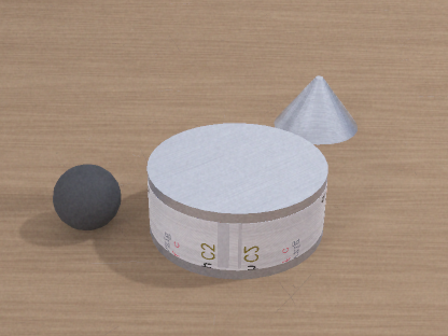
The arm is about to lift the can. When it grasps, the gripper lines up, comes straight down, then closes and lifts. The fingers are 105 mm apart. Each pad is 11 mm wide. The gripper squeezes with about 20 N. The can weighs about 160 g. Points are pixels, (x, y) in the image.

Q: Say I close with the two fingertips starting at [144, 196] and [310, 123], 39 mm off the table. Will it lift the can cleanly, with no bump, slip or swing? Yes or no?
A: No
